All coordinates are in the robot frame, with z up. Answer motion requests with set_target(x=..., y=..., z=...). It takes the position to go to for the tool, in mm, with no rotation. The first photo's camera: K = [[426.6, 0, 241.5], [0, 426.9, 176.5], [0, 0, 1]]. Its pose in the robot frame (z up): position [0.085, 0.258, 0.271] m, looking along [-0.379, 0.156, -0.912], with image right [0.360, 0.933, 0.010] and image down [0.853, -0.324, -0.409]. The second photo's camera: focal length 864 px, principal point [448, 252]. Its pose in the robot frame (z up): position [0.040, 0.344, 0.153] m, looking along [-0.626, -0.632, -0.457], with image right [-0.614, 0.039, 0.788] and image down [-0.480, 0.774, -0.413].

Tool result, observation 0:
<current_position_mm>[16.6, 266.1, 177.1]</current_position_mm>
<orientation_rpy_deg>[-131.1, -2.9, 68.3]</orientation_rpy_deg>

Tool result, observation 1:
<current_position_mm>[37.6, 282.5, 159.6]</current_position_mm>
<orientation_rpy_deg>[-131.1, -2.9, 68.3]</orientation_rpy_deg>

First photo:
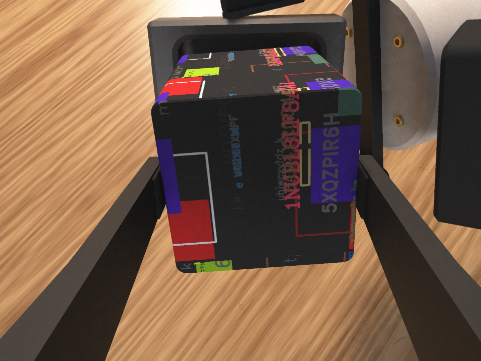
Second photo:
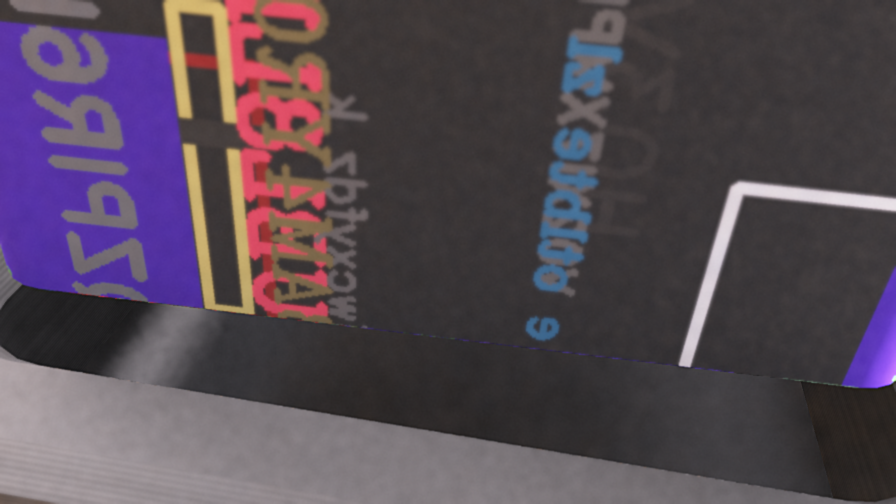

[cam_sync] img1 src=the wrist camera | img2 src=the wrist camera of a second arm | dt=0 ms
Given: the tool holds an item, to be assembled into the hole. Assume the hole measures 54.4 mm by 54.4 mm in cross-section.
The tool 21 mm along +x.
set_target(x=58.6, y=282.5, z=159.6)
